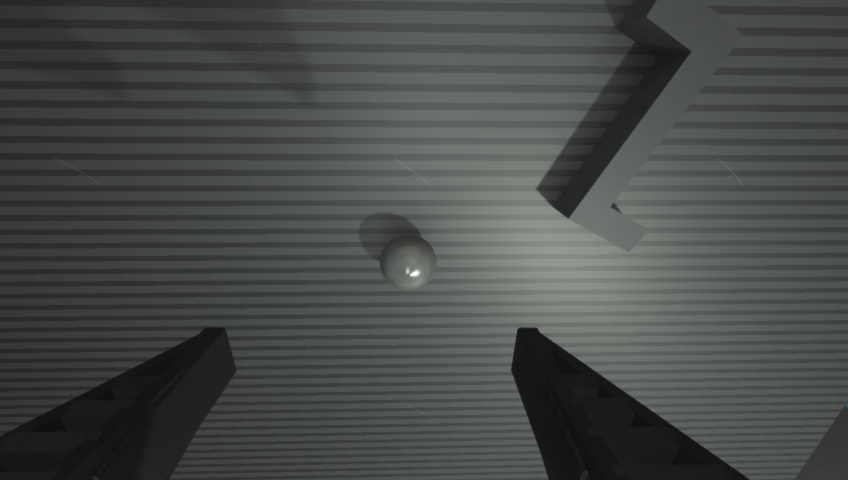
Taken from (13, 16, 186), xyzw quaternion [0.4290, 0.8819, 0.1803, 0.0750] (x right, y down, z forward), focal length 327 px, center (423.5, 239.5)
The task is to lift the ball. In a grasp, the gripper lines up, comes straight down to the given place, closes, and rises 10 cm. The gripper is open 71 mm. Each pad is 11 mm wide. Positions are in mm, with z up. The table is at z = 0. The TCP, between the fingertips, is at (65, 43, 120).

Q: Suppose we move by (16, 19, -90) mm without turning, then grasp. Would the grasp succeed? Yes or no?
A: No

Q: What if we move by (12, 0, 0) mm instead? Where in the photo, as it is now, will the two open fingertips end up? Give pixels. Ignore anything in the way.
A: (211, 379) and (481, 378)

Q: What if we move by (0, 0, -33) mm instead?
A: (282, 282) and (487, 283)
